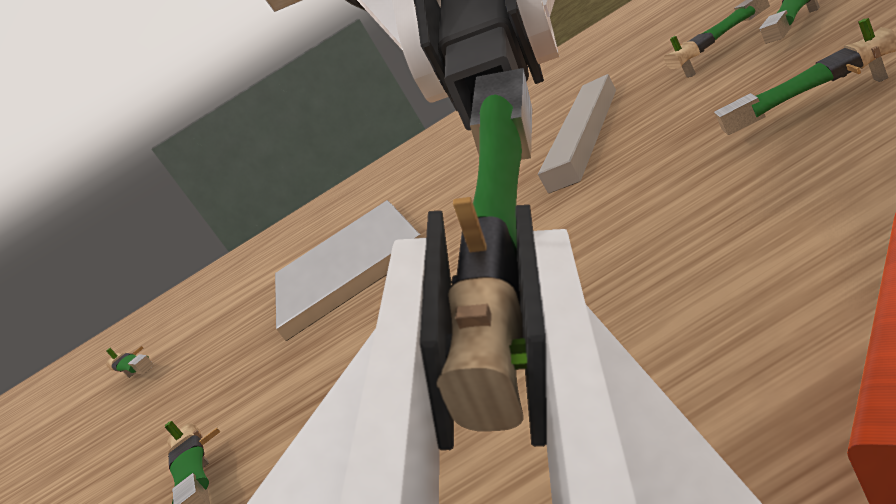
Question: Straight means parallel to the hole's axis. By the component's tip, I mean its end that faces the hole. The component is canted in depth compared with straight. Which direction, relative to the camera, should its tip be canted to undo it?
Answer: Away from the camera
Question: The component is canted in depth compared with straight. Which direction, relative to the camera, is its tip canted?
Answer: Toward the camera
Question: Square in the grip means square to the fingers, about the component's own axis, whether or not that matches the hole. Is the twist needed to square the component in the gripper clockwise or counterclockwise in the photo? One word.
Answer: clockwise
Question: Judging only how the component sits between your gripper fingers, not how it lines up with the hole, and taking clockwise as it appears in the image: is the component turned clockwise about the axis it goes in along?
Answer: No
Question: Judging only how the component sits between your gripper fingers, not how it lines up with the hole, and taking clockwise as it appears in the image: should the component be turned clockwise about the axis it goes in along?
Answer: Yes
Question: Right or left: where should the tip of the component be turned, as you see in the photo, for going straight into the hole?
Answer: left
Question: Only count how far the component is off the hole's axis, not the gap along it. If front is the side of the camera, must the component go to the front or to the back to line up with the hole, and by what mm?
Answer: To the back, 0.7 mm.
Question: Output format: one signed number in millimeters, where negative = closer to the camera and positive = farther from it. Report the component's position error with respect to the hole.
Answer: -0.7
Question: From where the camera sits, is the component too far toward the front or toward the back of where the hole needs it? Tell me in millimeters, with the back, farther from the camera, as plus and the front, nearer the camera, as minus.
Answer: -0.7 mm
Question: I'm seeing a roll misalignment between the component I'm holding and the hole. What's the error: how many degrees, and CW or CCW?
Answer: 7° CW
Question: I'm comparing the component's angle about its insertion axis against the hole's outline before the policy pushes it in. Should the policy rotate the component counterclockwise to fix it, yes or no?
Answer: Yes.
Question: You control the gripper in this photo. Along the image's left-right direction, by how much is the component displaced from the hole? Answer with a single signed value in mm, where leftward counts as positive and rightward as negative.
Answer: -3.3 mm
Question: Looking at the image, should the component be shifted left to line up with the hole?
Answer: Yes
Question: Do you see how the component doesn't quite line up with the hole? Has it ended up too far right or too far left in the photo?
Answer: It's ended up too far right.
